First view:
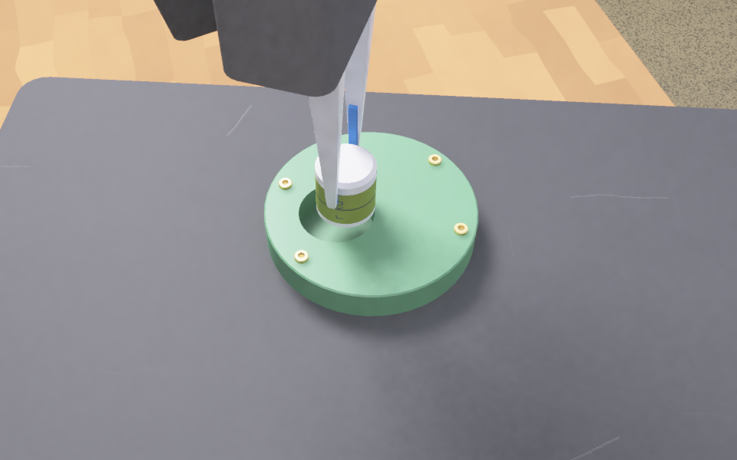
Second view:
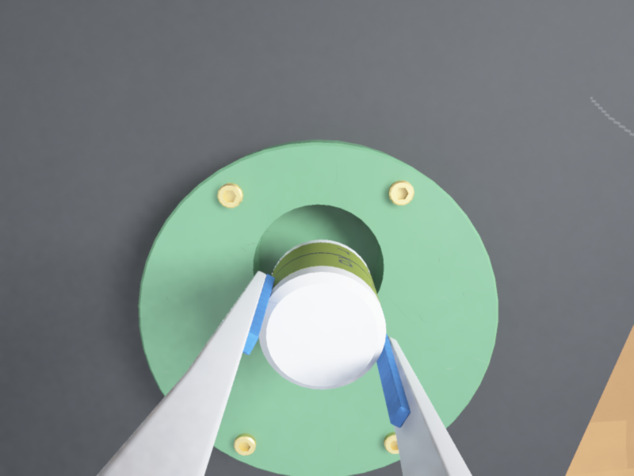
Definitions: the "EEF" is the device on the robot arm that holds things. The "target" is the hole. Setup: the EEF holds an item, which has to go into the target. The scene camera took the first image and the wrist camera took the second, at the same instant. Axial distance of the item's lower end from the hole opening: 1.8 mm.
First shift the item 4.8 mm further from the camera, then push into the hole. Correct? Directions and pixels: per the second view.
Not yet. That move goes the wrong way. Shift the item 4.8 mm nearer to the camera. Then guide it straight in.
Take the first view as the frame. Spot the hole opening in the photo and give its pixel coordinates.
(336, 212)
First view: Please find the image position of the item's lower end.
(345, 207)
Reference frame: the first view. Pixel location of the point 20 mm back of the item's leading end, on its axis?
(345, 180)
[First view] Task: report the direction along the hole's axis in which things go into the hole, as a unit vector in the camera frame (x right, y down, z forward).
[-0.02, 0.62, 0.78]
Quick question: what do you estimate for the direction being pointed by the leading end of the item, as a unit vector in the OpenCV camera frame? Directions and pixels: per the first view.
[-0.03, 0.63, 0.78]
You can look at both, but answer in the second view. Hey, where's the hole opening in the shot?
(318, 269)
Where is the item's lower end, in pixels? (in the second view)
(321, 286)
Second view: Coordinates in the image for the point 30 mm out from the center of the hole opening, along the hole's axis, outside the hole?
(317, 308)
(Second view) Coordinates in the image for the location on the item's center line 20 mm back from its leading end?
(321, 314)
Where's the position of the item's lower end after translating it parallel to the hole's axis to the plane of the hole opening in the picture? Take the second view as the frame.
(321, 284)
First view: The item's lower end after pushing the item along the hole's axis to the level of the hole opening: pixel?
(345, 209)
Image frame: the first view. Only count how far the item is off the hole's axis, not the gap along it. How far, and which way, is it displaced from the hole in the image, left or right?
4.6 mm right
